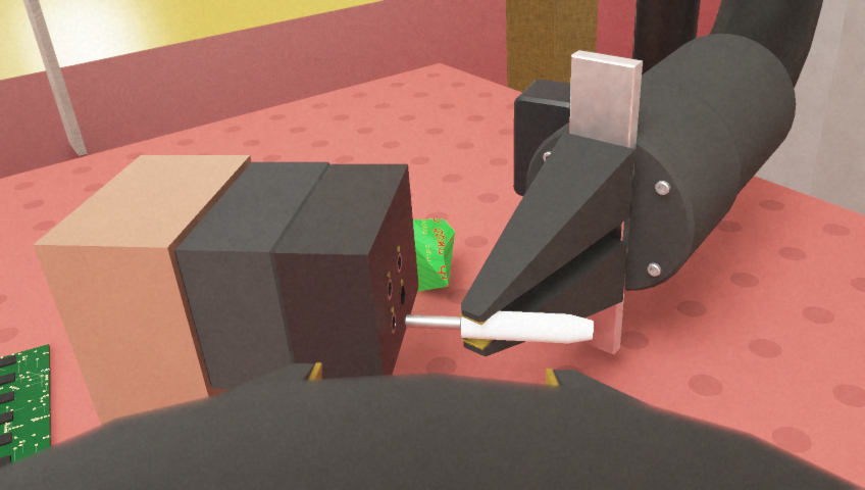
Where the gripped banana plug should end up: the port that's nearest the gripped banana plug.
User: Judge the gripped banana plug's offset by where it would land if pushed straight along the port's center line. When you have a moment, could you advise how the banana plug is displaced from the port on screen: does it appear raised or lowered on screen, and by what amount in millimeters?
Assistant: Raised, 0.9 mm
